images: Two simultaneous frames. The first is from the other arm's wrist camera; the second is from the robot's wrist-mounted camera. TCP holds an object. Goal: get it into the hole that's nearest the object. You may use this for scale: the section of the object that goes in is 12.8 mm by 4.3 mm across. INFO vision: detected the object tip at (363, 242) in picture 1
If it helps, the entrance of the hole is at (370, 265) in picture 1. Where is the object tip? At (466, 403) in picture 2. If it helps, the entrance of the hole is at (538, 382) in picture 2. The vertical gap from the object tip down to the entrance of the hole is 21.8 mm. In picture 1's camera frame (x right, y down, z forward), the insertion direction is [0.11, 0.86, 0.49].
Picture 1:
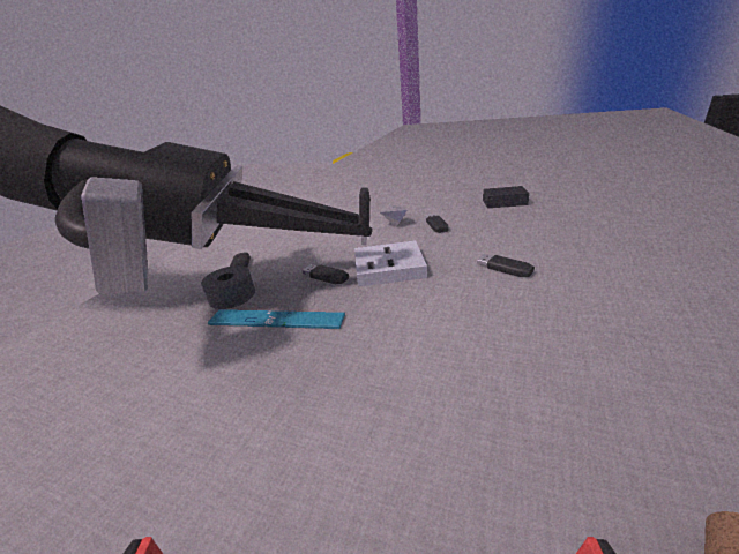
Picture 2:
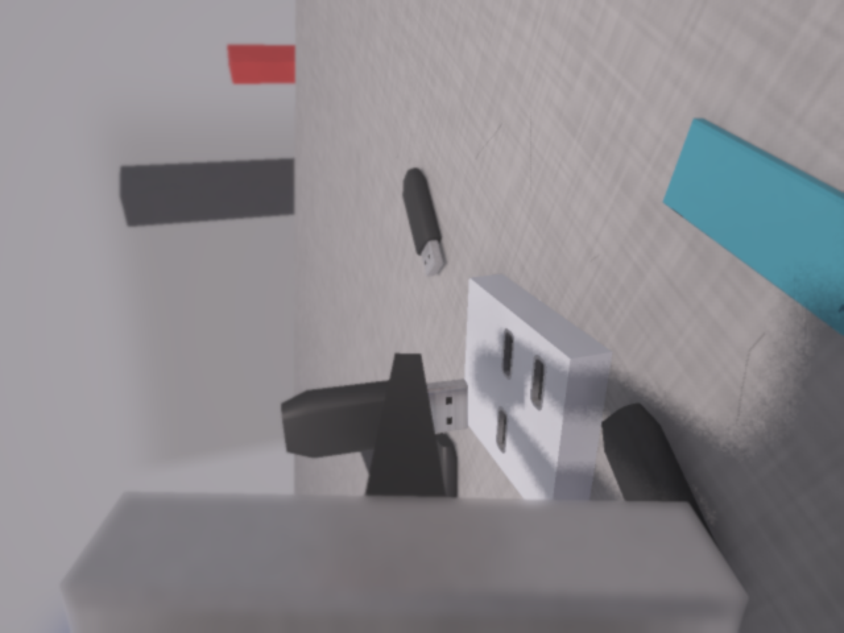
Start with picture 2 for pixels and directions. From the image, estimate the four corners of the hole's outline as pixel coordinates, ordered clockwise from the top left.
(535, 356), (544, 364), (540, 408), (531, 400)

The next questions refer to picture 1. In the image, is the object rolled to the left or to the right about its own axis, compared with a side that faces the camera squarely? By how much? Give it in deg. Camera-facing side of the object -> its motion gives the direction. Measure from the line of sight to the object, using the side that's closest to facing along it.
Unclear from this view: probably between 18 degrees left and 17 degrees right. I'd look again from closer, or from another side.

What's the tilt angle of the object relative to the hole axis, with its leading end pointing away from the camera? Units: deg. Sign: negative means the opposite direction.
-2

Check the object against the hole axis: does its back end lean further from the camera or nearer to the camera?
Further

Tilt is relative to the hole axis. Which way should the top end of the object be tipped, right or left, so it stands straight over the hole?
It should be tipped left.

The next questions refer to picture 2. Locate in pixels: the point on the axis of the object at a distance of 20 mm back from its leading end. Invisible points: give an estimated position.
(385, 414)

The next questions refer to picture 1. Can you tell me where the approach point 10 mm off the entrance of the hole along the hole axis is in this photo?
(369, 254)

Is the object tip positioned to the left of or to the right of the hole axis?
Left

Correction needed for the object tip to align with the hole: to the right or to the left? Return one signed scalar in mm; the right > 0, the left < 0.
3.5

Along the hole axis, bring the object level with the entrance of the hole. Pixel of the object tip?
(366, 265)

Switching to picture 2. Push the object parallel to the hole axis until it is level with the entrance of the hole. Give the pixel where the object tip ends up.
(545, 389)

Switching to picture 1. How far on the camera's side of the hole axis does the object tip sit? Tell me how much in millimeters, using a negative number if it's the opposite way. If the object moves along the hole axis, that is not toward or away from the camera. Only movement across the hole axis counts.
0.1

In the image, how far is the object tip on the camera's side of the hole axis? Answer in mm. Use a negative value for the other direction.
0.1

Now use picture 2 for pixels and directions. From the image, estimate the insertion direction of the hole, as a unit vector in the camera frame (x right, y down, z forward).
[0.95, -0.12, 0.30]

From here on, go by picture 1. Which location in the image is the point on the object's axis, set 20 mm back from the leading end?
(364, 219)

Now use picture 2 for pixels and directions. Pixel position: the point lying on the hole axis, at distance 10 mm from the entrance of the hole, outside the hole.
(503, 389)
